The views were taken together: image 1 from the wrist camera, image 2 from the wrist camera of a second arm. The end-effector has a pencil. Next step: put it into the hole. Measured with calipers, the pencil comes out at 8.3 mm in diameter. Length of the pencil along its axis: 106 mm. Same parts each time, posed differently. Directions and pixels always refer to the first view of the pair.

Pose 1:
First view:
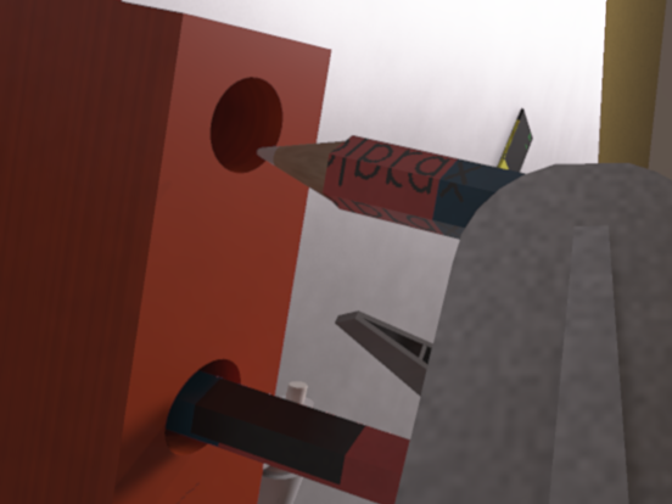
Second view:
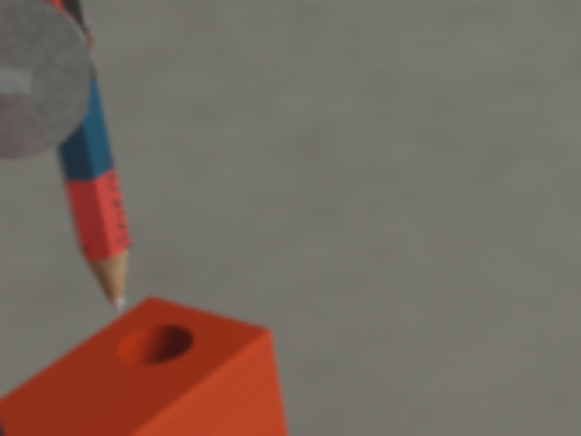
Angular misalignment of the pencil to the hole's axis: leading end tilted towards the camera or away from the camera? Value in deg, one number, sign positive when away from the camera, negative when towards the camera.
0
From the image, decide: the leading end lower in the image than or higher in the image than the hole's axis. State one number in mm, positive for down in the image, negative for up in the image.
2.7
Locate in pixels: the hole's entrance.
x=248, y=125

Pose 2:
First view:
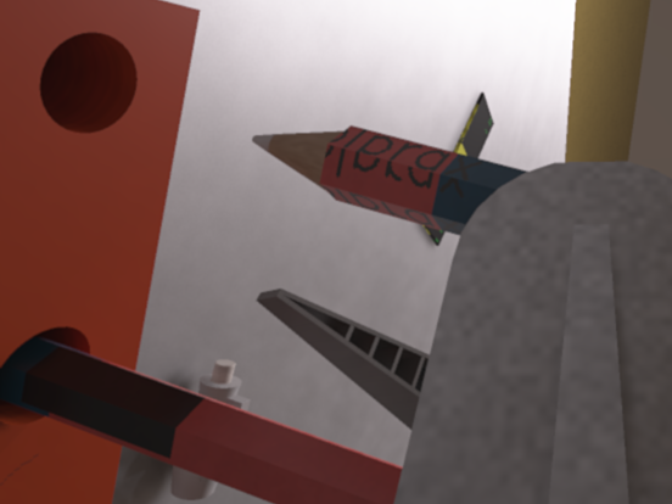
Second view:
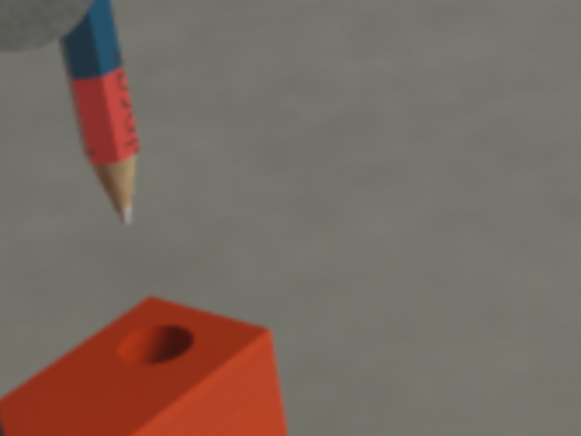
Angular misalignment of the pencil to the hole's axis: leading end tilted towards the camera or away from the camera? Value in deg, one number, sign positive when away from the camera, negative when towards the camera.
0
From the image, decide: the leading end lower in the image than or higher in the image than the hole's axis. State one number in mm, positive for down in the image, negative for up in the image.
1.3
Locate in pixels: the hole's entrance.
x=92, y=83

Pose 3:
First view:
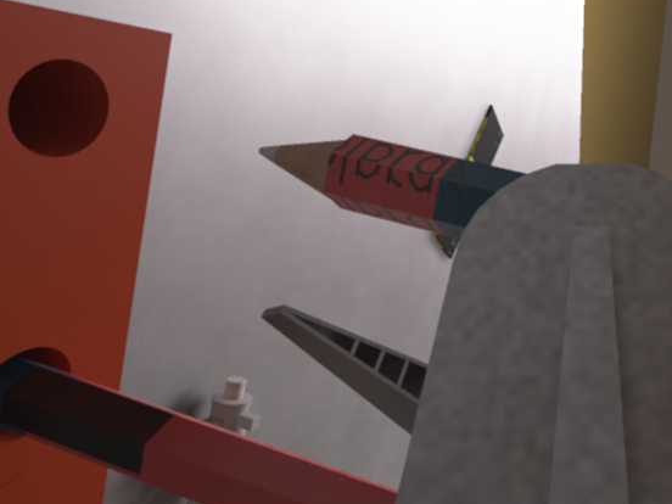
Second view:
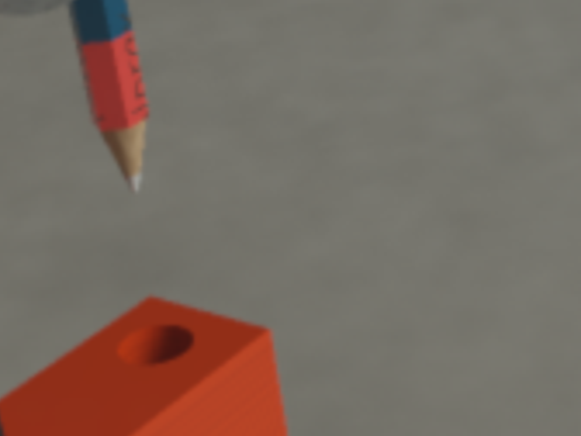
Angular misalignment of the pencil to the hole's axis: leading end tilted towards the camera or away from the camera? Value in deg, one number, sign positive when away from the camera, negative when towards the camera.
0
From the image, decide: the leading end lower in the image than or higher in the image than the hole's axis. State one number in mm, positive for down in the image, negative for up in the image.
-0.7
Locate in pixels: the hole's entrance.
x=62, y=108

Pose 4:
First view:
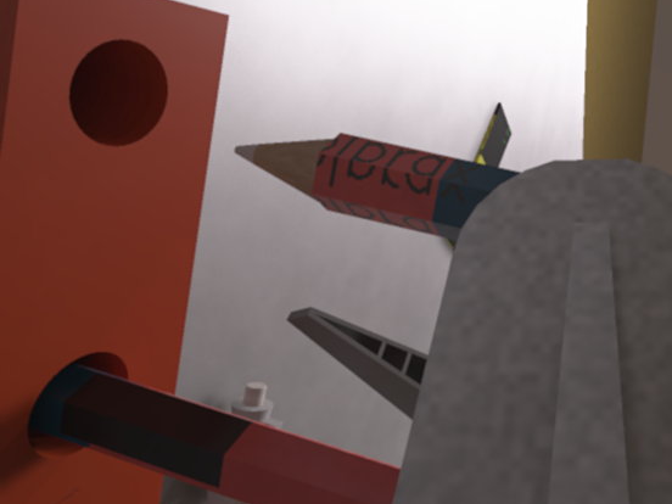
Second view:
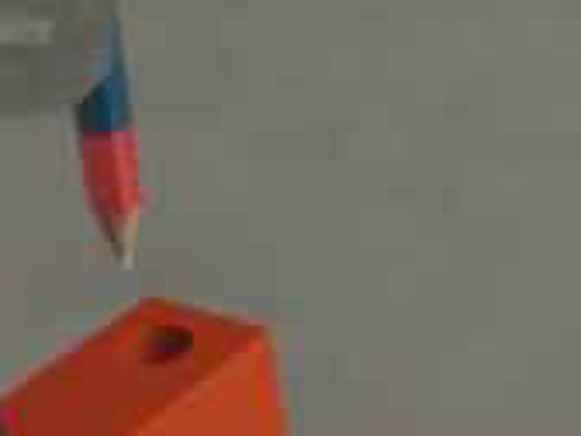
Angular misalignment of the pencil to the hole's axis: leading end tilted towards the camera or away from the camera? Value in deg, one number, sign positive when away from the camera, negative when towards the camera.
-6
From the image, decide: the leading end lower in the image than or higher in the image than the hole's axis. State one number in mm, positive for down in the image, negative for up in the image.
3.3
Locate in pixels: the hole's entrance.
x=122, y=93

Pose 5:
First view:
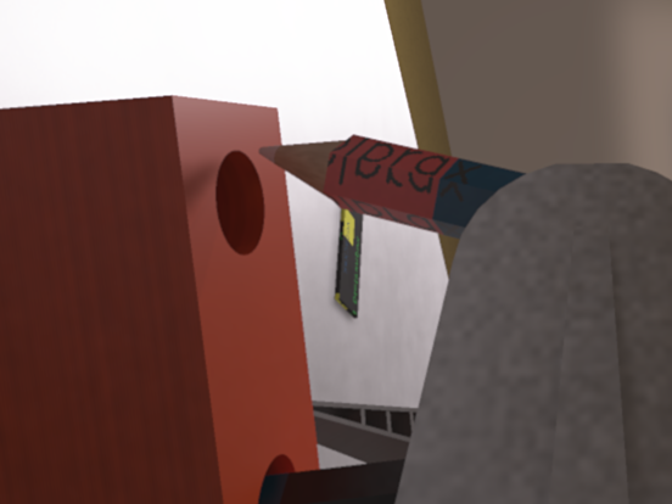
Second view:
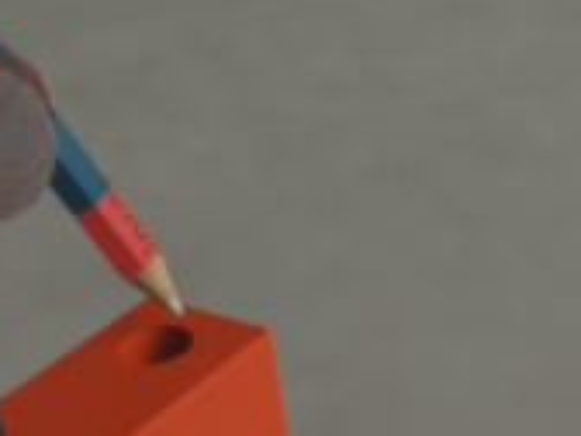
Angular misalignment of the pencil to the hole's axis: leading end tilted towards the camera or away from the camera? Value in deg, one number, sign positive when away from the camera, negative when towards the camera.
18
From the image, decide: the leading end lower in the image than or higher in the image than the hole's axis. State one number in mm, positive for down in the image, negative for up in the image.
-5.6
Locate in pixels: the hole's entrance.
x=242, y=202
